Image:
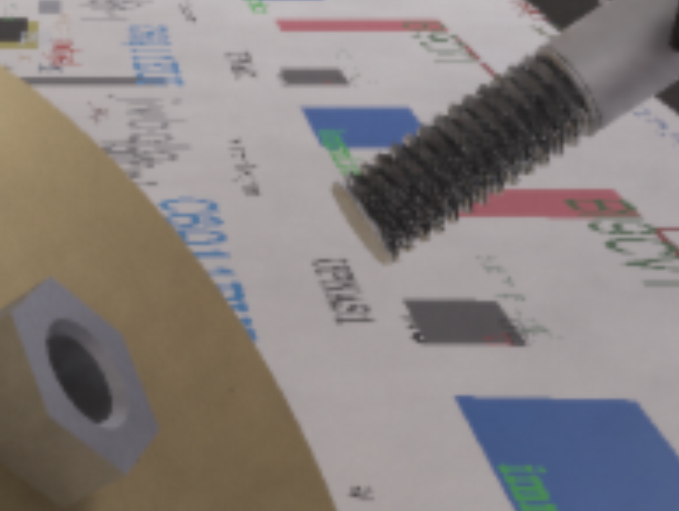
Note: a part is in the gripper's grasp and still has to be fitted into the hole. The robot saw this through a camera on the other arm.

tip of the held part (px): [358, 226]
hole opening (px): [87, 372]
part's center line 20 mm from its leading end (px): [542, 105]
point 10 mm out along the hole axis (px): [165, 325]
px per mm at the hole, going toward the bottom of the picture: 9.9
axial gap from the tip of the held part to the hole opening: 28.6 mm
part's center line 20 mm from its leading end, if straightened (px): [550, 111]
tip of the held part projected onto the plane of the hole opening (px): [126, 364]

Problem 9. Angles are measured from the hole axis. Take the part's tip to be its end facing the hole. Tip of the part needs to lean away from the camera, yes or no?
Yes

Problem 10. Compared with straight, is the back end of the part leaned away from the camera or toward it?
Away from the camera

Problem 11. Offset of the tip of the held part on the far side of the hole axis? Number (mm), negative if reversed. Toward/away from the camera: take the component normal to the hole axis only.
+8.4

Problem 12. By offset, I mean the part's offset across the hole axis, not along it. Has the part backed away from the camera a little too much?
Yes

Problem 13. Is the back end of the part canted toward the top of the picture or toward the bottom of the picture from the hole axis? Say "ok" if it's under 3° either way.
ok
